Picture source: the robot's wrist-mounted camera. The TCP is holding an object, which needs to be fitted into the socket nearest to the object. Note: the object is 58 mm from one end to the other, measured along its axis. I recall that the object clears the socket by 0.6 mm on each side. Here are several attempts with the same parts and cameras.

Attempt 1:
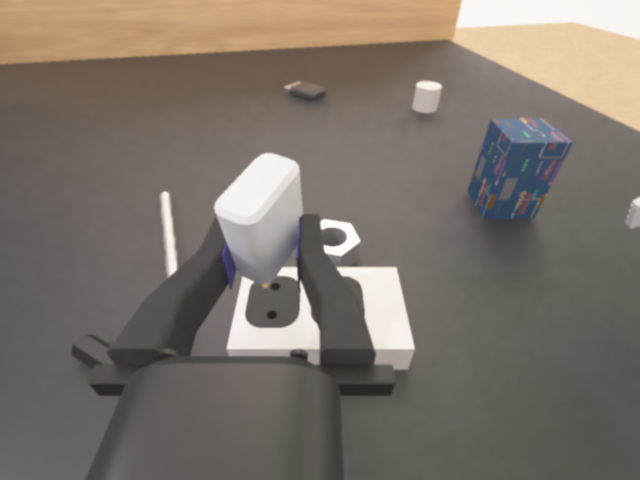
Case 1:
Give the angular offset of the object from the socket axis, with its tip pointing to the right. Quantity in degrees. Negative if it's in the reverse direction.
3
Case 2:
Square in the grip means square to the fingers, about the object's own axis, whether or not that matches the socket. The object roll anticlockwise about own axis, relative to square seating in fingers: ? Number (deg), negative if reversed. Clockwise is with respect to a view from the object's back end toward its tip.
-27
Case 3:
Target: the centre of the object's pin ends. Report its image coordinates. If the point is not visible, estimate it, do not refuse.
(276, 269)
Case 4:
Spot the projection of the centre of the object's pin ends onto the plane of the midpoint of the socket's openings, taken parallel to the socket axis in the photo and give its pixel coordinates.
(279, 299)

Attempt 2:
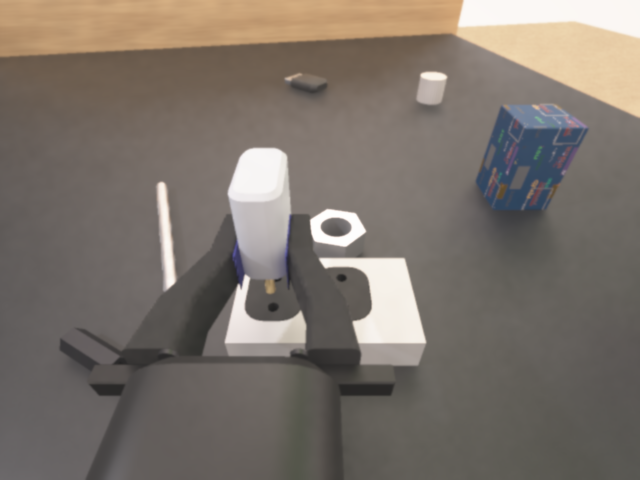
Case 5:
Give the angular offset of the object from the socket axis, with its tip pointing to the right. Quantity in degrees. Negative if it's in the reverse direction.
0
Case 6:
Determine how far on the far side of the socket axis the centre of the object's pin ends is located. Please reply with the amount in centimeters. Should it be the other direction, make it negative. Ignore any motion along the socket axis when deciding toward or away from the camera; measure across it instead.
0.0
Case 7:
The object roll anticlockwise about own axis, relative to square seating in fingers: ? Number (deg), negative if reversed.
0
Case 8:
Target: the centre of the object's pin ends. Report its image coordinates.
(272, 275)
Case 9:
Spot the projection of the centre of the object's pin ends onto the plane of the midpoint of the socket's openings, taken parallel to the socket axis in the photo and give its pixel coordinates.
(275, 291)

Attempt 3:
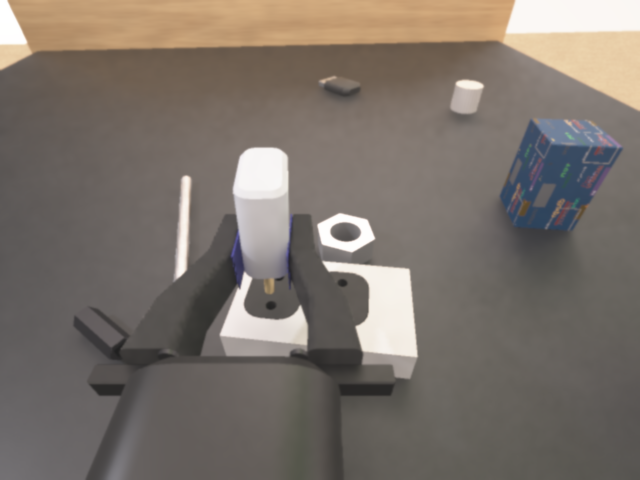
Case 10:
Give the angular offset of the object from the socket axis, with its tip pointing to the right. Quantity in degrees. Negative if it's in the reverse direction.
-2
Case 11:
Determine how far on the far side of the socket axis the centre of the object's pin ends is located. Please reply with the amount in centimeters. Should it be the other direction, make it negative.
-0.3
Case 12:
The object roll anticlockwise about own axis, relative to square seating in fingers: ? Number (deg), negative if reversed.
4
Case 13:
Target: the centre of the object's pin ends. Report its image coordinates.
(270, 276)
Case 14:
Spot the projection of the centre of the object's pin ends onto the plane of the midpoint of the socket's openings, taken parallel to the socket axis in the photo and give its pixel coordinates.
(273, 296)

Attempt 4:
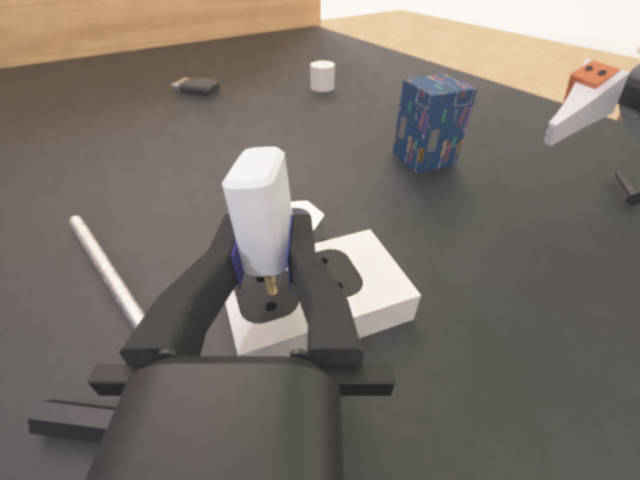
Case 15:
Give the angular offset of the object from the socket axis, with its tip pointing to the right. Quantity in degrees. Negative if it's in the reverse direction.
2
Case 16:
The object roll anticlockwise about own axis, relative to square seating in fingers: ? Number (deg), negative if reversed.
-4
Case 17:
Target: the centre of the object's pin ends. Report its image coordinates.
(276, 278)
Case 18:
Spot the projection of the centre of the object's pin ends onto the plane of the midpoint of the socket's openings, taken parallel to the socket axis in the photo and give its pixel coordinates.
(277, 290)

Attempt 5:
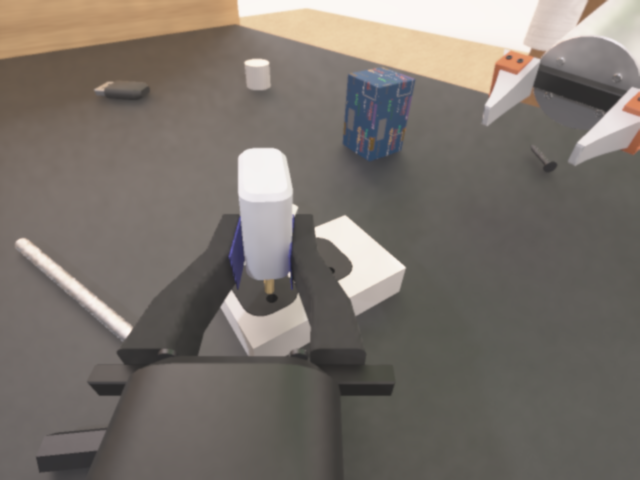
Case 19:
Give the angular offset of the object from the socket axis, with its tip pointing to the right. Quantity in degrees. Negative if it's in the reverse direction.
-2
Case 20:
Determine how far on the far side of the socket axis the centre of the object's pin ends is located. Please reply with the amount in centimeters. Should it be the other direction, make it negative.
-0.1
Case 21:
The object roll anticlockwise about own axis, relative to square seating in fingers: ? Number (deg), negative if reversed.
10
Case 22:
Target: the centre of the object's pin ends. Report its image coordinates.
(268, 275)
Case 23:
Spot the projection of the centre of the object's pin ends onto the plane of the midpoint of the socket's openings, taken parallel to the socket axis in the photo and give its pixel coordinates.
(269, 286)
